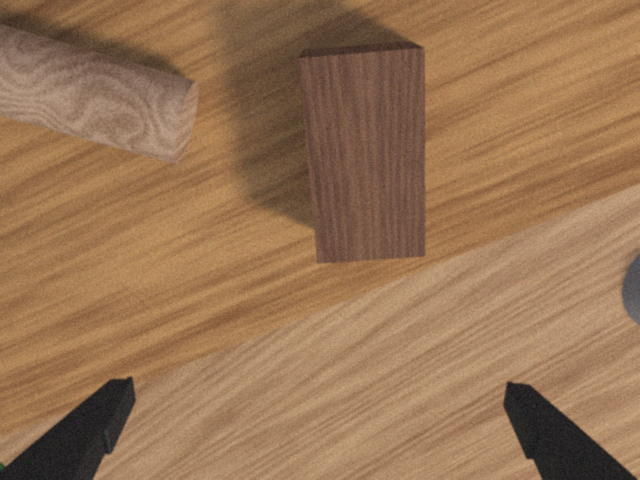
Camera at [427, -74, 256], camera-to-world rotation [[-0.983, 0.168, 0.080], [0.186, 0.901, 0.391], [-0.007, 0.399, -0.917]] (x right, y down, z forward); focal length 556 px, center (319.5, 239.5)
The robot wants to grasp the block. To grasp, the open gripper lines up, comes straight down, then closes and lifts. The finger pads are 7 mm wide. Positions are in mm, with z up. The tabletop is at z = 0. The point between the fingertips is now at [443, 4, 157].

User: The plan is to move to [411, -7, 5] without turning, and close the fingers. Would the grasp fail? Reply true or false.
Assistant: false
